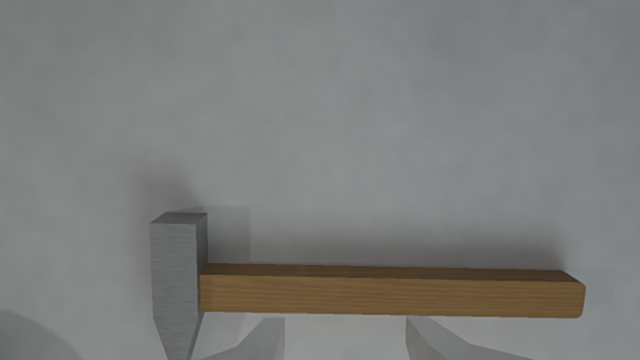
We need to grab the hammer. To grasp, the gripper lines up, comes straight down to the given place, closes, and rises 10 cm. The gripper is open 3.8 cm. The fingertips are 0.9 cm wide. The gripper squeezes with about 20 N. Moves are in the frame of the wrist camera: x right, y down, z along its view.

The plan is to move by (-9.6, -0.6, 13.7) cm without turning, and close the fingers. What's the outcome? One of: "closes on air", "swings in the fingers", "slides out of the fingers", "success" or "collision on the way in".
success

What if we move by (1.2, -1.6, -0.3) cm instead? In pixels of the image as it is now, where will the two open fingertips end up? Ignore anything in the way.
(323, 280) and (446, 279)
